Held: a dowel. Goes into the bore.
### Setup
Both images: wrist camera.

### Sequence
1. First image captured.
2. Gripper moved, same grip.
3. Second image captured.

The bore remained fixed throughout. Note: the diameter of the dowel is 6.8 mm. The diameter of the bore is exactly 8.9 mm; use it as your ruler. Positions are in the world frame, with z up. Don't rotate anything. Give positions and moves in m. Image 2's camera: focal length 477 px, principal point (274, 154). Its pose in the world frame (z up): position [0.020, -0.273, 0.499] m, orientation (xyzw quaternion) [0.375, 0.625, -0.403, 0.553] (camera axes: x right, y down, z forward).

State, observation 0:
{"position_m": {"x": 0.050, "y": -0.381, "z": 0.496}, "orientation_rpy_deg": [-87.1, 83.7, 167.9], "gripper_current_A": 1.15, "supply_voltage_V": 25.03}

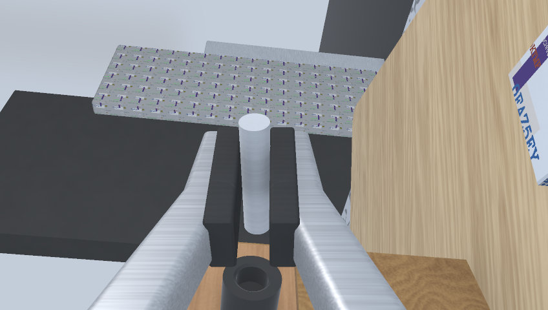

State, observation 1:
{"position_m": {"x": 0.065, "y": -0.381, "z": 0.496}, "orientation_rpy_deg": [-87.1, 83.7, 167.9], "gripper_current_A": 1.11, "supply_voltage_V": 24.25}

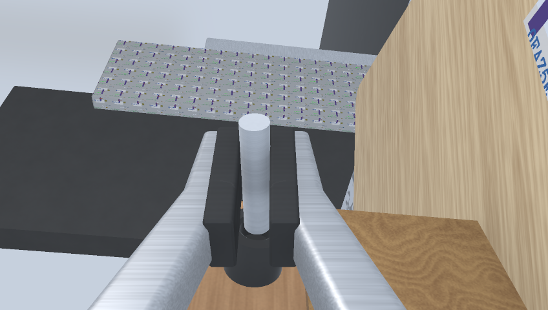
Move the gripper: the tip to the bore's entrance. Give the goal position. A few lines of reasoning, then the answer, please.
Now at {"x": 0.065, "y": -0.381, "z": 0.496}
Move by {"x": 0.001, "y": 0.000, "z": 0.000}
x: 0.065 + 0.001 = 0.066
y: -0.381 + 0.000 = -0.381
z: 0.496 + 0.000 = 0.496
So: {"x": 0.066, "y": -0.381, "z": 0.496}
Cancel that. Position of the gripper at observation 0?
{"x": 0.050, "y": -0.381, "z": 0.496}
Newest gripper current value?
1.11 A
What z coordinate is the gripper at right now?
0.496 m
